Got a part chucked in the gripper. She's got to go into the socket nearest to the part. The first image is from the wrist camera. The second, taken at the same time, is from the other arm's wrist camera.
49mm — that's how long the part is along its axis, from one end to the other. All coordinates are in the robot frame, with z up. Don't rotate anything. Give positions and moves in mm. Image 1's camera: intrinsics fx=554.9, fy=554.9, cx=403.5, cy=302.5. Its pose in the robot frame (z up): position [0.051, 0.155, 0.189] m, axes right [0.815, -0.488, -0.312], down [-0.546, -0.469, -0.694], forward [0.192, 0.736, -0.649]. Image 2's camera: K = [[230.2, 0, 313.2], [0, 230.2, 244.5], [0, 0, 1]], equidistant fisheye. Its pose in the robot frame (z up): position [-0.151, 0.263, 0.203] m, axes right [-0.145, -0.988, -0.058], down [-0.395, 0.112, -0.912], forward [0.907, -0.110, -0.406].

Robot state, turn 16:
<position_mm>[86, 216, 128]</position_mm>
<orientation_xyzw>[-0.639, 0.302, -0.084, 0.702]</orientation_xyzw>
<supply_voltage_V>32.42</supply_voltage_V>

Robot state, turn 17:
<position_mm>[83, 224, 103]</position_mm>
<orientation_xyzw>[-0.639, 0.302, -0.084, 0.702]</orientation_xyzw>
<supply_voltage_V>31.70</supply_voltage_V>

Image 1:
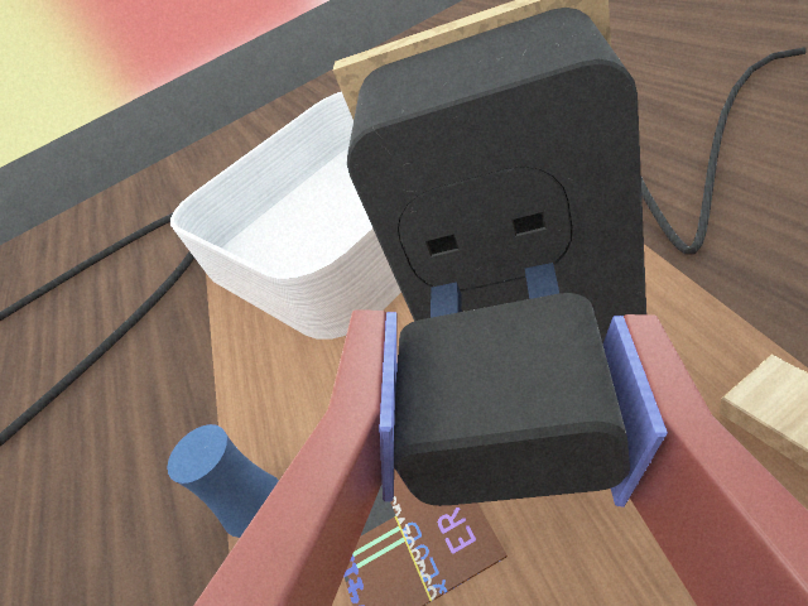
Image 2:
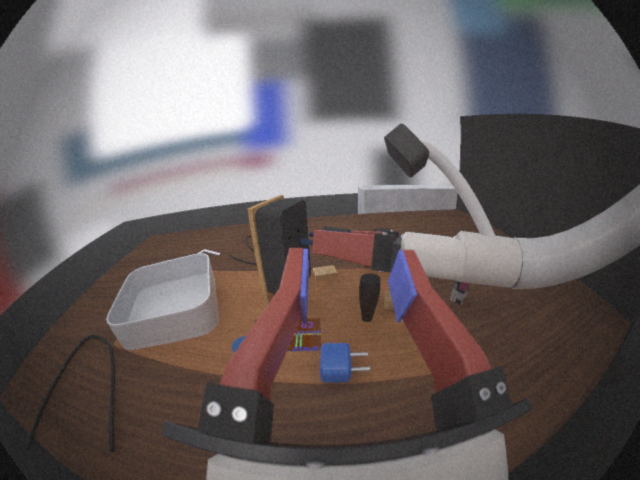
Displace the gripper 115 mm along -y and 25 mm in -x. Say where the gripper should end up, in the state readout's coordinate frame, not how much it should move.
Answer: [58, 109, 103]
